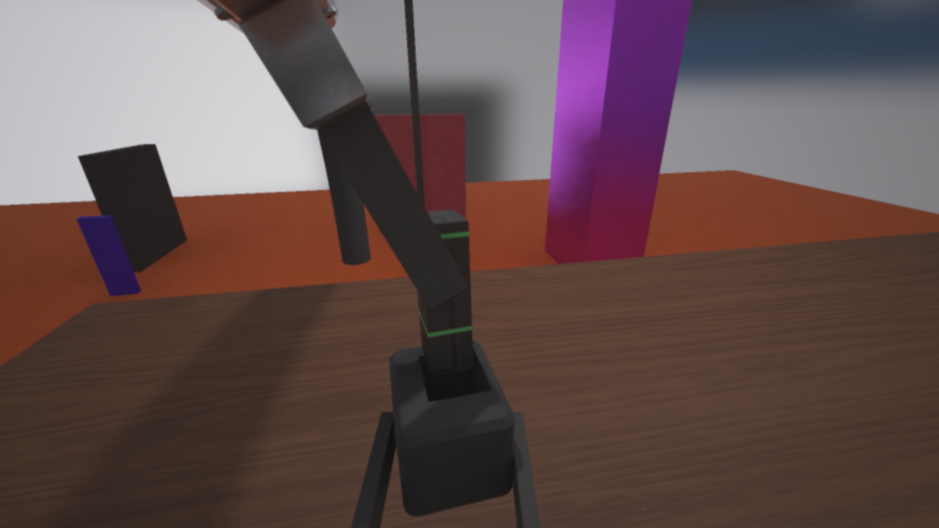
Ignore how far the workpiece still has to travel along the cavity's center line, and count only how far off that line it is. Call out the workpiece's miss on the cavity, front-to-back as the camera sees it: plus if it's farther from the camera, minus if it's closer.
+7.9 mm
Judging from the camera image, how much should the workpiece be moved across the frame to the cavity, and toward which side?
2.2 mm toward the right
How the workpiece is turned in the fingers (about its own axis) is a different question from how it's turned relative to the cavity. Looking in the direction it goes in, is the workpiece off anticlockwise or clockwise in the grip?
anticlockwise
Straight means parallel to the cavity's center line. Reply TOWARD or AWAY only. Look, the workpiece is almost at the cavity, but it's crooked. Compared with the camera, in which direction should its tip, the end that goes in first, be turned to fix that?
AWAY
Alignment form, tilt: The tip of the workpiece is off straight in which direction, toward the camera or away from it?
The tip is off straight by 3° toward the camera.
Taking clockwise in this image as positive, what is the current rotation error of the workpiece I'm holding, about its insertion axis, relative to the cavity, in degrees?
-3°
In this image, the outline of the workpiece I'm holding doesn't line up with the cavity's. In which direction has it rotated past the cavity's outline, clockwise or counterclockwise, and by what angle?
Counterclockwise, 3°.
